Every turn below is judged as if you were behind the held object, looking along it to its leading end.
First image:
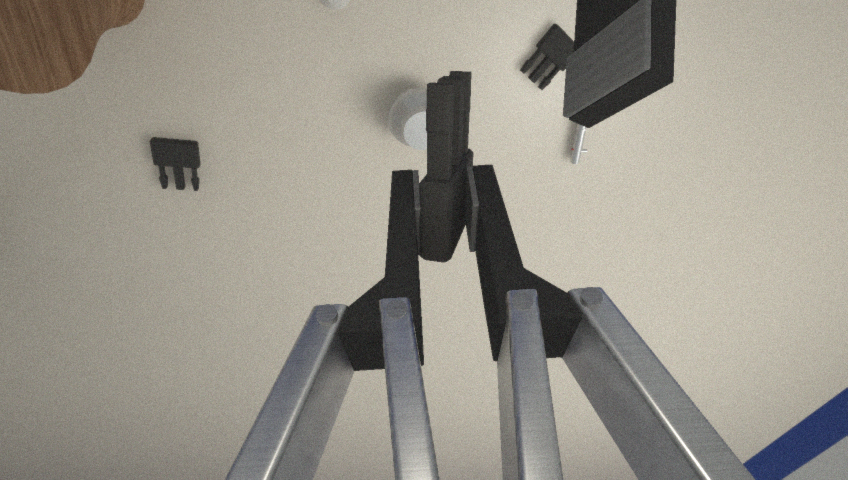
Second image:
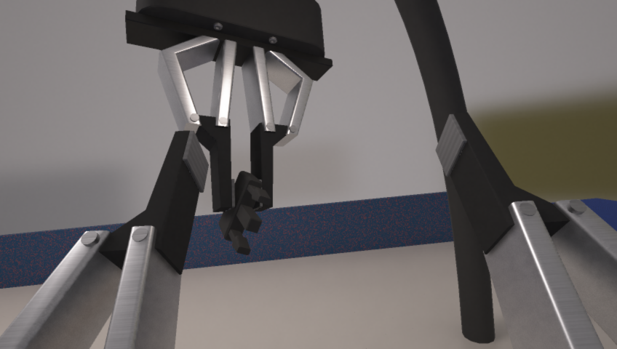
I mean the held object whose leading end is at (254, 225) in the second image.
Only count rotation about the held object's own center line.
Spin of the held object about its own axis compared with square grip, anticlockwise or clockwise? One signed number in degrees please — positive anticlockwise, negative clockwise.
17

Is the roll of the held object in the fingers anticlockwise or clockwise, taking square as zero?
Anticlockwise

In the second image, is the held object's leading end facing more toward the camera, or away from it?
Toward
